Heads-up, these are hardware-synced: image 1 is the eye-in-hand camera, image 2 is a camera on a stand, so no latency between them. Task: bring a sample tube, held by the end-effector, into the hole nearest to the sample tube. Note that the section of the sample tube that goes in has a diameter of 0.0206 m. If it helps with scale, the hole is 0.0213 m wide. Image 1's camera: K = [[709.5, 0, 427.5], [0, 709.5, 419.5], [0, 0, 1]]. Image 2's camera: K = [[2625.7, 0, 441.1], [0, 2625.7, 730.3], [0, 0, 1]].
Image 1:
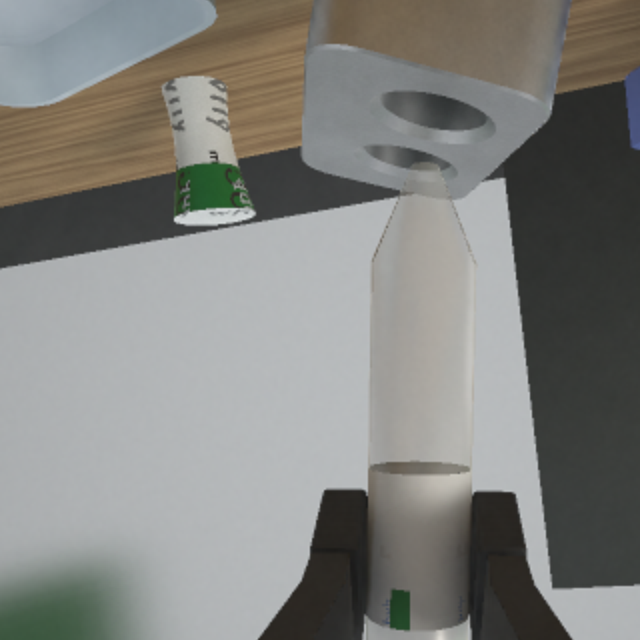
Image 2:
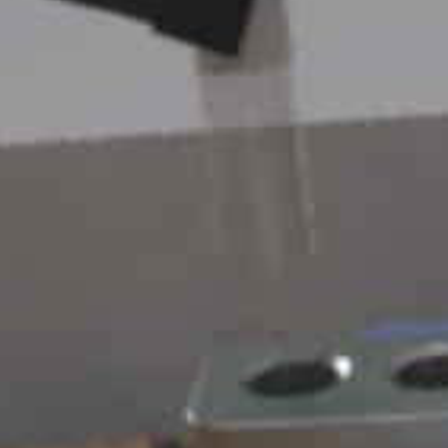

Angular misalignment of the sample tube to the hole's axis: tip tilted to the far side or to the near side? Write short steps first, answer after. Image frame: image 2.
If it were straight, the sample tube would be seen about 67° from end-on
It's seen about 76° from end-on
Its back end leans 76 - 67 = 9° to the far side, so its tip points to the near side
Answer: Near side

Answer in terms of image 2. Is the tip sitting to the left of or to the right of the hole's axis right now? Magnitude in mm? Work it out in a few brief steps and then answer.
Tip at [279, 334], hole at [293, 373]
Gap along the axis ≈ 9.6 mm
Pushed straight in, it lands at [284, 373]
Its miss has a component of 8.9 px left
Scale that way ≈ 4.46 px/mm
Offset = 8.9 / 4.46 = 2.0 mm
Answer: 2.0 mm left

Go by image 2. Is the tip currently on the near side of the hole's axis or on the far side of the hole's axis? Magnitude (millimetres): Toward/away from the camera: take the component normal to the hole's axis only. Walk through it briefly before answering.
Image 2: tip at [279, 334], hole at [293, 373]
Image 1: tip at [425, 166], hole at [432, 119]
Let g be the gap along the axis, d the offset away from image 2's camera, and s the offset to the right in image 2
s ≈ -2.0 mm
In image 2 it looks 8.9 mm out along the axis: 0.91 g + 0.4 d = 8.9
In image 1 it looks 0.3 mm across the axis (right is positive): 1.0 d + 0.06 s = 0.3
Solving: g = 9.6 mm, d = 0.4 mm
Answer: 0.4 mm to the far side

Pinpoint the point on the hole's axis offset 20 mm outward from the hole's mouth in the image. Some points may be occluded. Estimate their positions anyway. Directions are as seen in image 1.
[414, 221]

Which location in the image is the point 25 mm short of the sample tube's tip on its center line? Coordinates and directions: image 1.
[423, 296]

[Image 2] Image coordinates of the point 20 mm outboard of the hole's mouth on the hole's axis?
[282, 290]

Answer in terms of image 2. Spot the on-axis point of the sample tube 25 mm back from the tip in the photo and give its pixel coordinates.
[265, 222]

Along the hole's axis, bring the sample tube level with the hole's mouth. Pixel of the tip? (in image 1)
[434, 116]

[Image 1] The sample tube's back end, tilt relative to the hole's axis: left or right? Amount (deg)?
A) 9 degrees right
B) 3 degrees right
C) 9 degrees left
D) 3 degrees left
A

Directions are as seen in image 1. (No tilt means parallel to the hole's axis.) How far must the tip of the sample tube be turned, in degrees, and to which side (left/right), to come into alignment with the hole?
9 degrees, right
